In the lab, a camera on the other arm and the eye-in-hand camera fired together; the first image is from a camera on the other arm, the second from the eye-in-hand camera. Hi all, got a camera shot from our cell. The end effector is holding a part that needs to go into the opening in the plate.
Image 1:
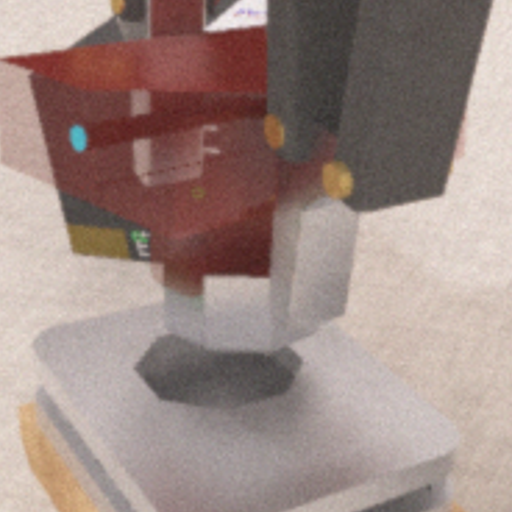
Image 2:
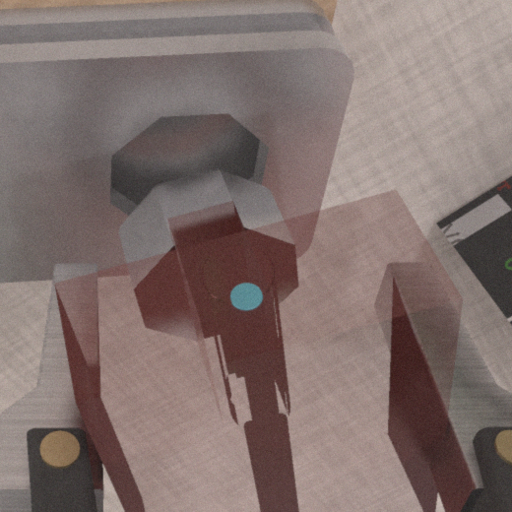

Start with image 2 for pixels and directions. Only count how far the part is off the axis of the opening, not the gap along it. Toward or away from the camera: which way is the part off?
Away from the camera
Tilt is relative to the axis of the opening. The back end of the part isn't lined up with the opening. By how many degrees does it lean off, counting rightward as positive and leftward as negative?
+3.9°
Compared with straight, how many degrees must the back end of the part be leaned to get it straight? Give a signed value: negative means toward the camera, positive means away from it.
-2.4°
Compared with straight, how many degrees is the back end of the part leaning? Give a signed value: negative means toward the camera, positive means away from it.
+2.4°
